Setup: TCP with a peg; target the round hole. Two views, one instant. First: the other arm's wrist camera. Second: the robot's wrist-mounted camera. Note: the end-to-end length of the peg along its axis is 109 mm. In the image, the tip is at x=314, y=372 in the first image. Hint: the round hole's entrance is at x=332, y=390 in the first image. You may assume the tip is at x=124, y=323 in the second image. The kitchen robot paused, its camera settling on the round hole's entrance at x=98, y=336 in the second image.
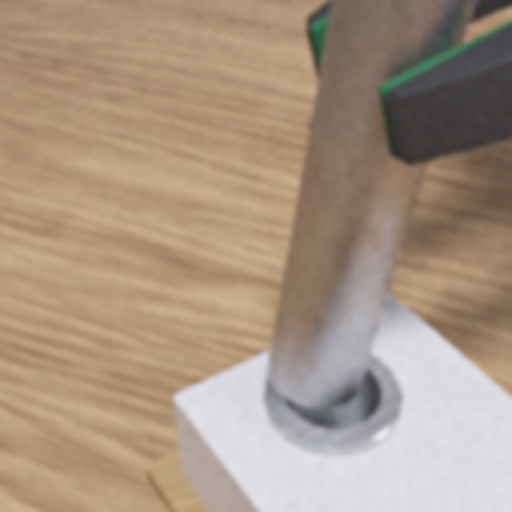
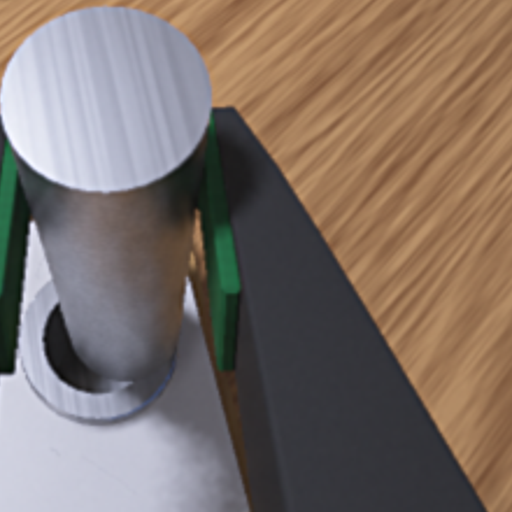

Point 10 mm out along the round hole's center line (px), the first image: x=335, y=364
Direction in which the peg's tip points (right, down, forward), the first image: [-0.13, 0.75, 0.65]
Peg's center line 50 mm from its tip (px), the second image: x=118, y=252
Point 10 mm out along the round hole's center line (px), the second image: x=96, y=320
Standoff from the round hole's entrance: 1.8 mm
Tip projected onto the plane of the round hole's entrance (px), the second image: x=124, y=326
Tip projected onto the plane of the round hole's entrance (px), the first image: x=314, y=377

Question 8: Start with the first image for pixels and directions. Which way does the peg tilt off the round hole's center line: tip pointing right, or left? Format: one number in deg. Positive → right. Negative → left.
-6

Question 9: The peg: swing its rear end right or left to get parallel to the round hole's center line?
Left

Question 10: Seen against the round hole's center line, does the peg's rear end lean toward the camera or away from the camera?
Away

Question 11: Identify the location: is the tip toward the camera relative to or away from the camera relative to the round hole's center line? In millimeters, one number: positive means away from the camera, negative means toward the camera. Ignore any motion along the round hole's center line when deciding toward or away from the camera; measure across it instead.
4.2

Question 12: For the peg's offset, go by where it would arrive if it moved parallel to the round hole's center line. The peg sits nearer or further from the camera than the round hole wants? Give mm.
Further, 4.2 mm.
